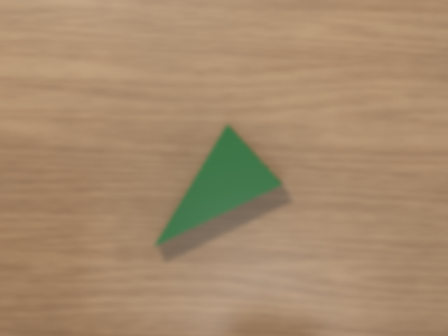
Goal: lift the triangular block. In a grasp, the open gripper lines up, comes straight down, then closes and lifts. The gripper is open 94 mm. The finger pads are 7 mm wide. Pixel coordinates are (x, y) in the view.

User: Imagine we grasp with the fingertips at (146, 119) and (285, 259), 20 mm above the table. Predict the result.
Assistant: A finger catches its edge, and pushes it aside.
